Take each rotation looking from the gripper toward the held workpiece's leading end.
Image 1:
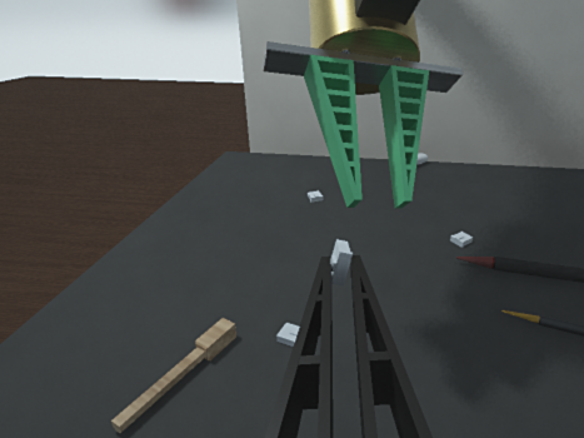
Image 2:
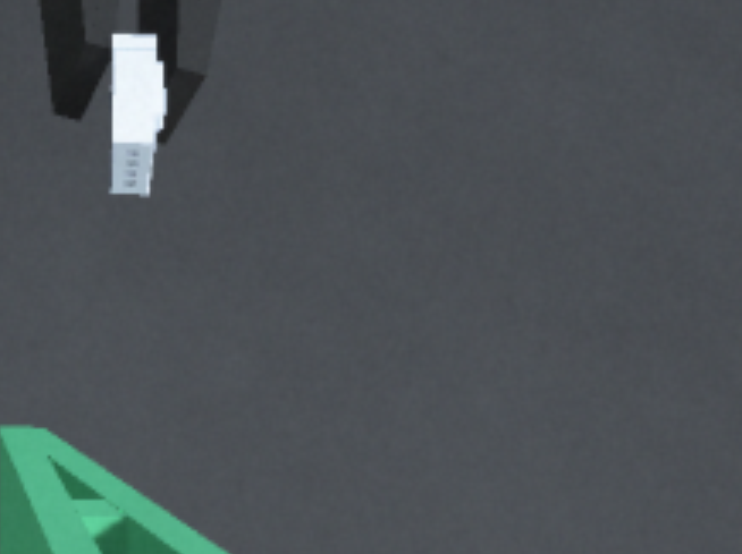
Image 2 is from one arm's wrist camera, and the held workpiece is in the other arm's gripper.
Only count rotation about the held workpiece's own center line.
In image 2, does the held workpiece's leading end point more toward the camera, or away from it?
toward
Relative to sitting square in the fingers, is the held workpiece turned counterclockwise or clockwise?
clockwise
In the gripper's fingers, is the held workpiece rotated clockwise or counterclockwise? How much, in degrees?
17° clockwise
